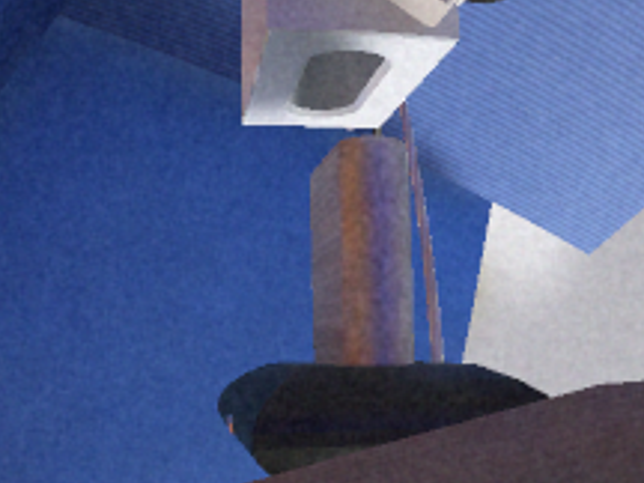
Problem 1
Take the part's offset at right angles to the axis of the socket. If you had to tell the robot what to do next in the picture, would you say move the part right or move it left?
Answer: I'd say move it left.
